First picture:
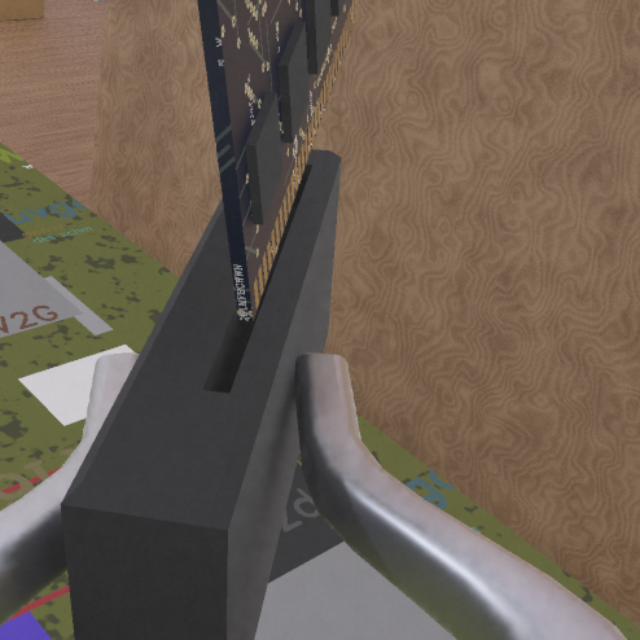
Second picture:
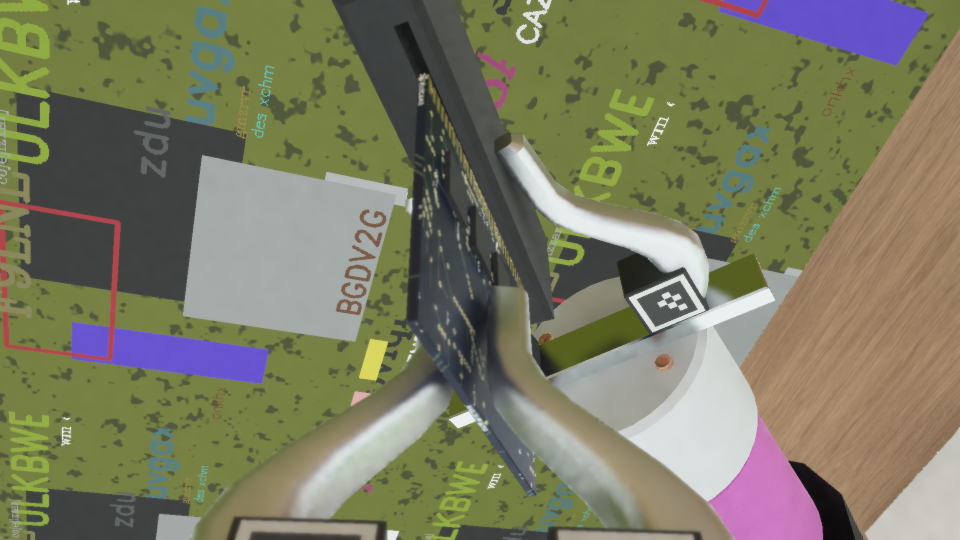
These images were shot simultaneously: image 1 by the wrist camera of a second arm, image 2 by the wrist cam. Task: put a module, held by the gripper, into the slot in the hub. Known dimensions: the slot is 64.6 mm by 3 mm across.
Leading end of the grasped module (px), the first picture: (306, 146)
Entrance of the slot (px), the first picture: (268, 254)
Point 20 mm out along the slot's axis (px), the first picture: (274, 107)
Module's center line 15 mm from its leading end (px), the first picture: (300, 33)
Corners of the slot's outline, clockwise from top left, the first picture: (294, 163), (312, 165), (229, 393), (202, 389)
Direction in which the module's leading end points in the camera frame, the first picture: [0.10, 0.70, 0.71]
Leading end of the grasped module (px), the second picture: (479, 197)
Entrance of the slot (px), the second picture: (462, 163)
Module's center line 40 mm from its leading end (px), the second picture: (483, 378)
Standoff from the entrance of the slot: 15 mm
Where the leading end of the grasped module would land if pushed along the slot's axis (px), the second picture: (480, 157)
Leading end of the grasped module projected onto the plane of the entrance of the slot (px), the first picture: (300, 257)
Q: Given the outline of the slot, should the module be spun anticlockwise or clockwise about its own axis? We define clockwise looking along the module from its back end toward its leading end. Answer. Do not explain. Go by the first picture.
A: Anticlockwise
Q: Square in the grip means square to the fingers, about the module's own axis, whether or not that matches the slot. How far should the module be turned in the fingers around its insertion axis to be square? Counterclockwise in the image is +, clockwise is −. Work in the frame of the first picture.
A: -18°
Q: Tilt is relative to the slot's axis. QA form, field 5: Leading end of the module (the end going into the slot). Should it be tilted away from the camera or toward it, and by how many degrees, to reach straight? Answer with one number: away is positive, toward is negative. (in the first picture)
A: -13°
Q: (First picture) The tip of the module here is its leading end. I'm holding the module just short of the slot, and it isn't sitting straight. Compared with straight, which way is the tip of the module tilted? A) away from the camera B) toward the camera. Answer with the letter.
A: A
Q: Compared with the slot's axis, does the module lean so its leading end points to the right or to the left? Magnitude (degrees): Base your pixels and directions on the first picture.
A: Right, 5 deg
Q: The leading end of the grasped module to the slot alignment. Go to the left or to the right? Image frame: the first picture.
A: Left
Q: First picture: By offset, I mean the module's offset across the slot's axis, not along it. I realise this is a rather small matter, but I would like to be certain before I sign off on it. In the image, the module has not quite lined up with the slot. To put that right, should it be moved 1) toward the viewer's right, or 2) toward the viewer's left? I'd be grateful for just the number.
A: 2
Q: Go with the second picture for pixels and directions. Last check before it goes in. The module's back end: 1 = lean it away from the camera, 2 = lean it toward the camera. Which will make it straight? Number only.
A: 2
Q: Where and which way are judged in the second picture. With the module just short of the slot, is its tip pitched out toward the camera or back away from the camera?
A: Out toward the camera
